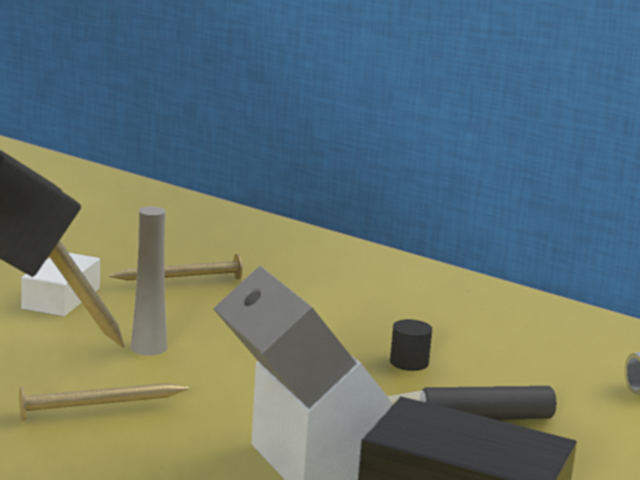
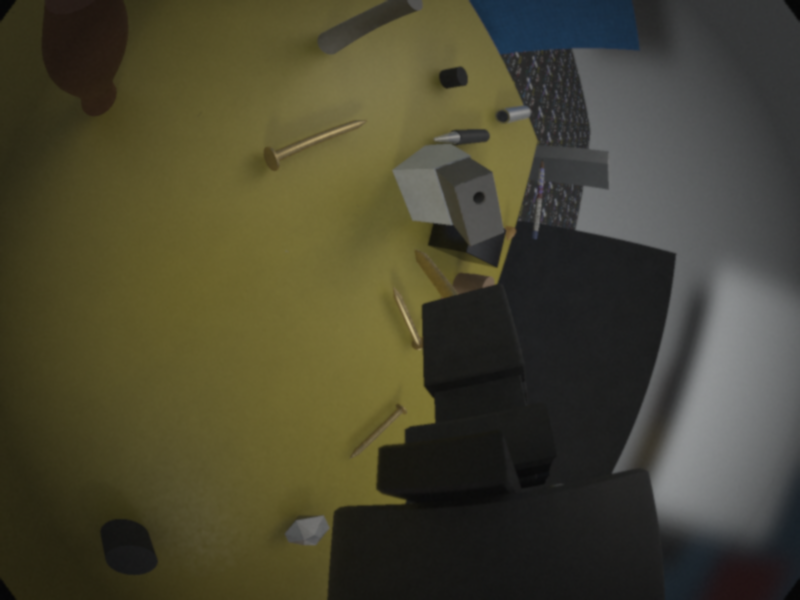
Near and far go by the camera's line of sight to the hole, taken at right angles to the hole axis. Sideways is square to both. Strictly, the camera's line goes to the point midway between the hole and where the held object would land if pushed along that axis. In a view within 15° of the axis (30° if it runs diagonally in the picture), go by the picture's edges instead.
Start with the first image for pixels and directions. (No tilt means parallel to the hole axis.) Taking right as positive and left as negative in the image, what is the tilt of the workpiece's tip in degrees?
-7°
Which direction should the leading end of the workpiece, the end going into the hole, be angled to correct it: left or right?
right
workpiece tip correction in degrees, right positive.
7
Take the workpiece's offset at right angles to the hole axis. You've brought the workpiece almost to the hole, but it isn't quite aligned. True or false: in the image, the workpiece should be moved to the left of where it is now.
False
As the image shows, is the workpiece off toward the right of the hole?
No
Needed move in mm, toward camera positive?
-2.5 mm
